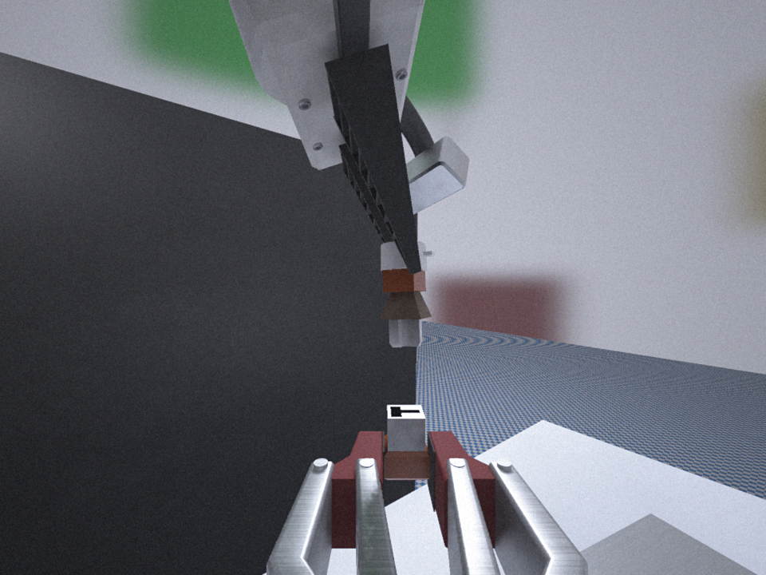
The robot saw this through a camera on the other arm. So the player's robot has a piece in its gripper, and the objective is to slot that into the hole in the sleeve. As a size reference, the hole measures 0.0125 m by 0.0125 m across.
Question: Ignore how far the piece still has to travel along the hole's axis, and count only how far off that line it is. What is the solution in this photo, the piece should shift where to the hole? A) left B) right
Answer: A

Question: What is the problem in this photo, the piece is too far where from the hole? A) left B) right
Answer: B

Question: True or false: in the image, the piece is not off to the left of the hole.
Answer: True

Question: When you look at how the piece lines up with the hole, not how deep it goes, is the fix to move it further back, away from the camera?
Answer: No

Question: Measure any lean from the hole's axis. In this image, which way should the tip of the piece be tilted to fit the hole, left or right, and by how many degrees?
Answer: Left, 2 degrees

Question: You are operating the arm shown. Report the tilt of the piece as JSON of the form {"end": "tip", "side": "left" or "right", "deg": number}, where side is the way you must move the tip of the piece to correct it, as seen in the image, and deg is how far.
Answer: {"end": "tip", "side": "left", "deg": 2}
